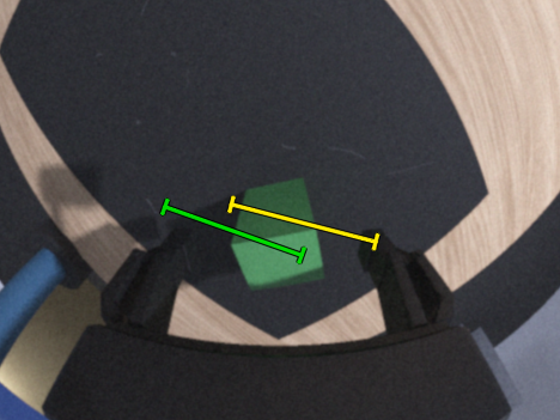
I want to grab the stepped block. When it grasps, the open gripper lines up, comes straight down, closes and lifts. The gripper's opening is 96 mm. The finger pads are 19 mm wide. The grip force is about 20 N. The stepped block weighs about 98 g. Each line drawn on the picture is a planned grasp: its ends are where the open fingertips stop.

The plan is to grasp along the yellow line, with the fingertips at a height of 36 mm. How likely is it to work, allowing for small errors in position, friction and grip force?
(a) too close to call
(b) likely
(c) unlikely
b
